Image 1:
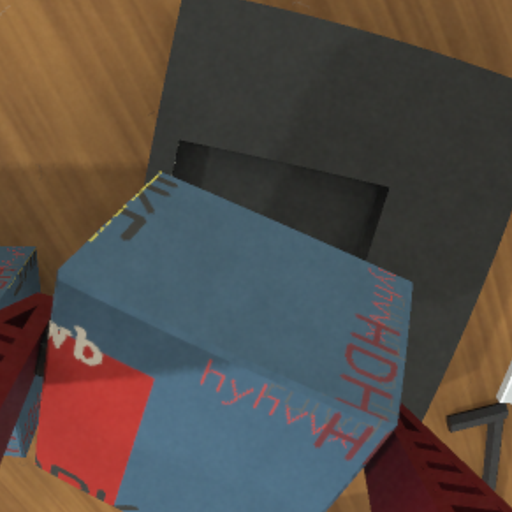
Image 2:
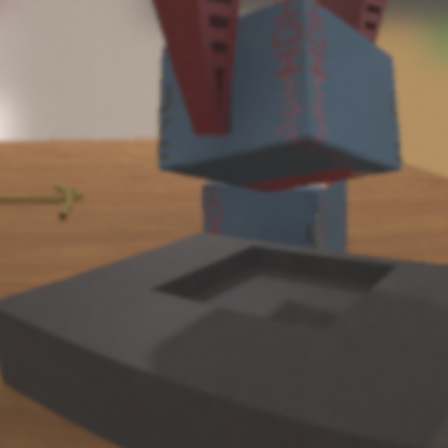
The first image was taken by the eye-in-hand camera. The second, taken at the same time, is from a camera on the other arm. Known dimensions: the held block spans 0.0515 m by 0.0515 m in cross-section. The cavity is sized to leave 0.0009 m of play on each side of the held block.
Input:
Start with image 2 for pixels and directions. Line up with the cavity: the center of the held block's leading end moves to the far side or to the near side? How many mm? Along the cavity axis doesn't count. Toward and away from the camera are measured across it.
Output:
Near side, 5.4 mm
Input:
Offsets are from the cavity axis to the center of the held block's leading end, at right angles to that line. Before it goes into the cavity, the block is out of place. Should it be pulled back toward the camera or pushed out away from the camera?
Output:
Pulled back
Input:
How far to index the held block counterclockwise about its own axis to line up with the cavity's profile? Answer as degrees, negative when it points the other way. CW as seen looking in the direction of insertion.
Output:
+6
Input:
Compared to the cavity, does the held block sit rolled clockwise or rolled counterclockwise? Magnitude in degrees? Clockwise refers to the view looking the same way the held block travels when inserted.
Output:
Clockwise, 6°
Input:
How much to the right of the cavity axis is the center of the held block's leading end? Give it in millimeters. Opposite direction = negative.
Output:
+1.6
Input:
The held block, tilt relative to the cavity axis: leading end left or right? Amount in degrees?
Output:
Right, 1°
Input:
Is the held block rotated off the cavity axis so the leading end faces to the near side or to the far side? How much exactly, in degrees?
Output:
Near side, 20°
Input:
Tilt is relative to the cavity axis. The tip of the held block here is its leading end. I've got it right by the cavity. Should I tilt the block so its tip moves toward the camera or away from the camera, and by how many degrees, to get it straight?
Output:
Tip away from the camera, 20°
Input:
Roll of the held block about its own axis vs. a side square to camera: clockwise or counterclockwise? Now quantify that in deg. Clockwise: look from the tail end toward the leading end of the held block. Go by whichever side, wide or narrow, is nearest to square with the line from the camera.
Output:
Clockwise, 36°
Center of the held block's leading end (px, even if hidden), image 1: (244, 322)
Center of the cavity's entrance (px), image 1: (261, 262)
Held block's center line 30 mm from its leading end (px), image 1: (195, 423)
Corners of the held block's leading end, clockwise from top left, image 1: (164, 174), (407, 281), (308, 439), (118, 351)
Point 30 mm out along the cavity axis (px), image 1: (271, 320)
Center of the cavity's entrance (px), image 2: (280, 279)
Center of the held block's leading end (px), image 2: (284, 171)
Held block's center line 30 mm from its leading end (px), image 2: (281, 74)
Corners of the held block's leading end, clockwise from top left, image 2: (160, 170), (308, 139), (399, 170), (268, 192)
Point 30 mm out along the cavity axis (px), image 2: (278, 176)
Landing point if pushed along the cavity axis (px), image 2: (286, 273)
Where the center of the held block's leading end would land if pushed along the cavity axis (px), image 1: (239, 262)
